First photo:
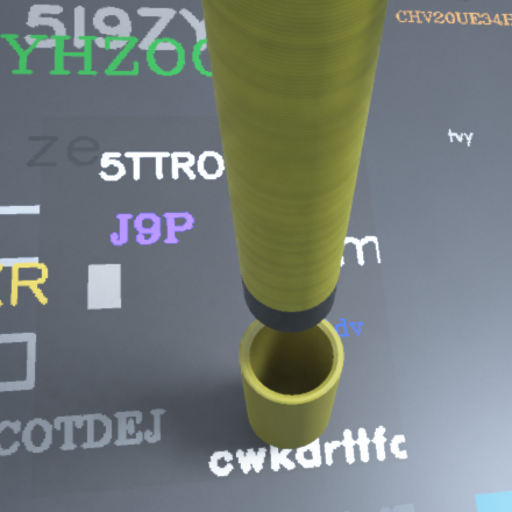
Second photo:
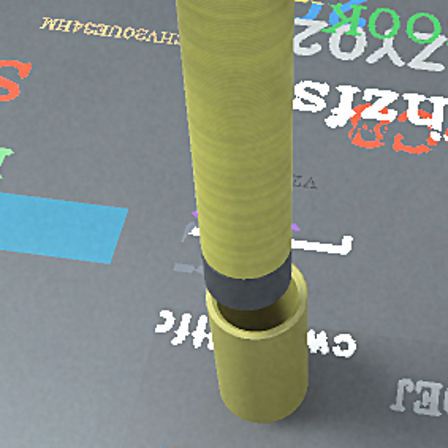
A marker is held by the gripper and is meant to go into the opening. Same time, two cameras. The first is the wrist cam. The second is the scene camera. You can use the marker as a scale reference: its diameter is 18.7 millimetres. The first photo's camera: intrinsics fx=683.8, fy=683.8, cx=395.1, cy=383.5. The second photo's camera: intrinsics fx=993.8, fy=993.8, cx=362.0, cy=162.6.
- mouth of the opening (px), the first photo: (292, 354)
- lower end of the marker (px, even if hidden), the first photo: (289, 291)
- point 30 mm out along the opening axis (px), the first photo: (294, 297)
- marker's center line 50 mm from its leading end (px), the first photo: (292, 147)
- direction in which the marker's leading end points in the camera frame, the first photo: [-0.15, 0.27, 0.95]
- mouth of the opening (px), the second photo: (257, 293)
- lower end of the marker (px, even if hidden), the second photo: (248, 276)
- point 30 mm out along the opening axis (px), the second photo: (251, 218)
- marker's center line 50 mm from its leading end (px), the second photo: (240, 113)
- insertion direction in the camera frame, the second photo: [-0.04, 0.63, 0.78]
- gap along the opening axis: 18.1 mm
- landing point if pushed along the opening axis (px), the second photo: (251, 319)
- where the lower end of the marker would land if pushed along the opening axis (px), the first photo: (288, 326)
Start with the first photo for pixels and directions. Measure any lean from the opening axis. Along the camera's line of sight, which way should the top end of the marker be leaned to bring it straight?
Away from the camera
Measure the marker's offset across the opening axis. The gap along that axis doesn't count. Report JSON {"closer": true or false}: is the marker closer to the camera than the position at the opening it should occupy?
{"closer": false}
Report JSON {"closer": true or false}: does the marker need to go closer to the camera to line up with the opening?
{"closer": true}
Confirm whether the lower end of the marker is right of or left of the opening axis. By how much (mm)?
left, 0.9 mm
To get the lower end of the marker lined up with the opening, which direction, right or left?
right
